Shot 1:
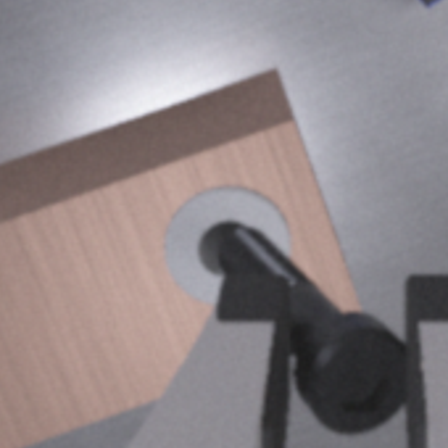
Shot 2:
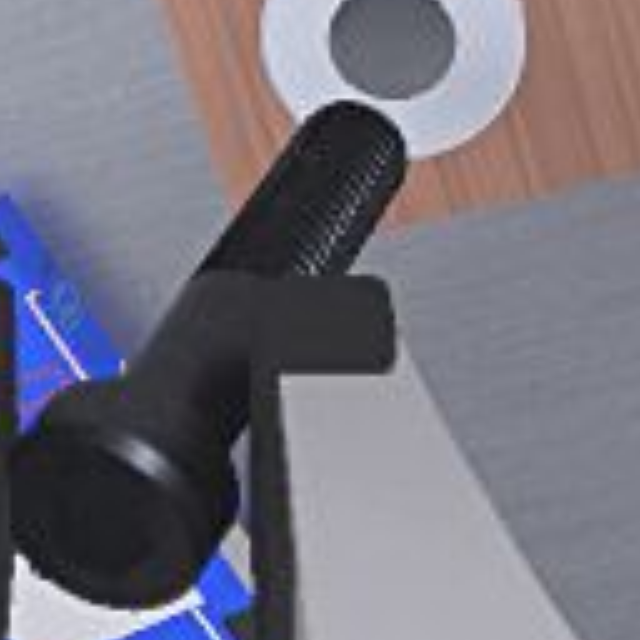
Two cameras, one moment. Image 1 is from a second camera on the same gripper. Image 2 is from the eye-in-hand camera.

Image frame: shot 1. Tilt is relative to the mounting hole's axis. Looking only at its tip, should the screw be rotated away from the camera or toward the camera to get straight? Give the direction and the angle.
Toward the camera, 2°

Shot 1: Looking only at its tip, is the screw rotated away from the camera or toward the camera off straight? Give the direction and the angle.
Away from the camera, 2°

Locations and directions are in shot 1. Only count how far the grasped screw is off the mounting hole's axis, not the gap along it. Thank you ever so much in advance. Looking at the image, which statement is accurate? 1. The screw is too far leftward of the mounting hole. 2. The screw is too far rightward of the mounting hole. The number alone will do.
2

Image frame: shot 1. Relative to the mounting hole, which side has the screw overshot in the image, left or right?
Right

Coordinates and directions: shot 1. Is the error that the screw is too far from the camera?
No

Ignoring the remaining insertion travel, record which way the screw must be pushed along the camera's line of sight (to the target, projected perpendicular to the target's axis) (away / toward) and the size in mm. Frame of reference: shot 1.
Away, 3.5 mm

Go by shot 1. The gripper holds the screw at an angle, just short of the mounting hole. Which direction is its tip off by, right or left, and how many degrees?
Left, 14 degrees

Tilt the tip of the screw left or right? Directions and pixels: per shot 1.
Right
